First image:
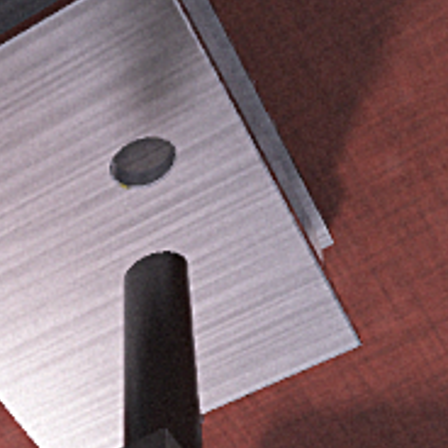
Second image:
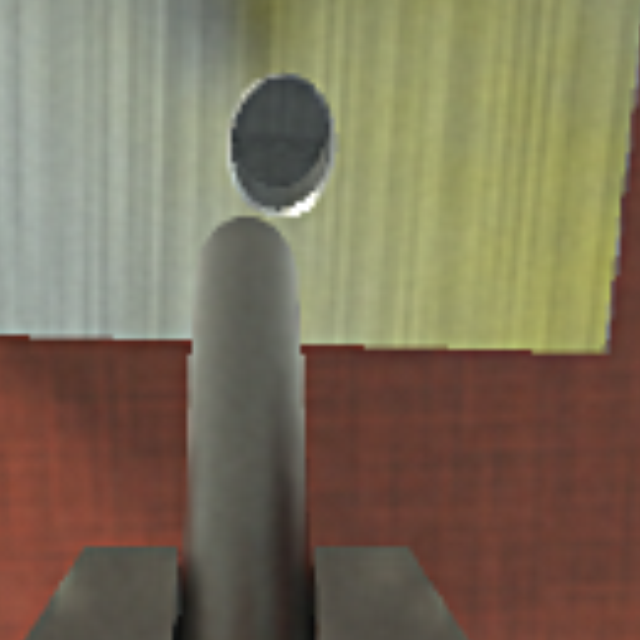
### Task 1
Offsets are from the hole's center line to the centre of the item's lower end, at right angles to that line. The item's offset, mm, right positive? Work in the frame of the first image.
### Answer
1.3 mm

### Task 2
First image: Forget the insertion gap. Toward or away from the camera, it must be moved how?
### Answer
Toward the camera
